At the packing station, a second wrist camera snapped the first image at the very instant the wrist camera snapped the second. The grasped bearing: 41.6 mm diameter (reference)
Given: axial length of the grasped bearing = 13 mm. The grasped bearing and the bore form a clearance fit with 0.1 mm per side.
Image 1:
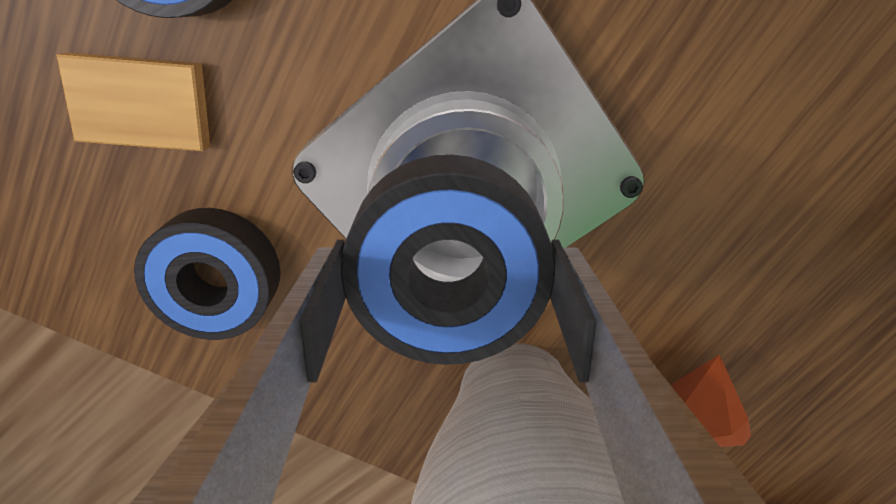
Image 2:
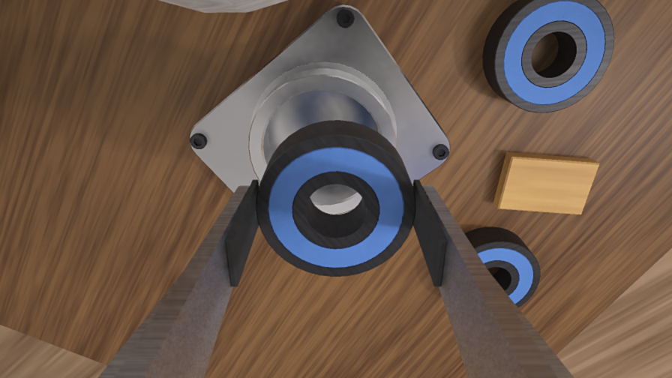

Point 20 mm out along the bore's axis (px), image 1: [468, 239]
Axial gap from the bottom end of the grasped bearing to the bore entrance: 29.8 mm
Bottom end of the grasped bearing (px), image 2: [336, 190]
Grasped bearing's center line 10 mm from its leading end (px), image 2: [335, 206]
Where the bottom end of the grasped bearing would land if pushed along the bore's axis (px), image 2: [336, 155]
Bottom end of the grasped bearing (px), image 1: [447, 249]
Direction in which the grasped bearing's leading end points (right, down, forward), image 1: [0.00, -0.42, 0.91]
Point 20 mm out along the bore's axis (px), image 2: [320, 171]
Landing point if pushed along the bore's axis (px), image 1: [447, 202]

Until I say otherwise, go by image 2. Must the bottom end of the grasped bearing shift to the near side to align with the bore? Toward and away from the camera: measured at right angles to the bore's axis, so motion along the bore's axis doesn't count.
Yes

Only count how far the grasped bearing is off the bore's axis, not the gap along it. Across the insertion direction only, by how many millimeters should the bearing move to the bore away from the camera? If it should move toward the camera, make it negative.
-1.7 mm
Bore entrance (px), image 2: [322, 150]
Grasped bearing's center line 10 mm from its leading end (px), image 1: [448, 269]
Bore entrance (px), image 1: [465, 209]

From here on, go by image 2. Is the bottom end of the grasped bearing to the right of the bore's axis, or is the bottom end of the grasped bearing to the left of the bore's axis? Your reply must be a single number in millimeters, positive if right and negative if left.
4.9

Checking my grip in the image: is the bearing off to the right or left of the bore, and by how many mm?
Right, 4.9 mm

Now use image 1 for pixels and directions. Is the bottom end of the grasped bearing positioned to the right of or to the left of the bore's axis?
Left

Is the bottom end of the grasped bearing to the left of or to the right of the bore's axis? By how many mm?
4.7 mm left
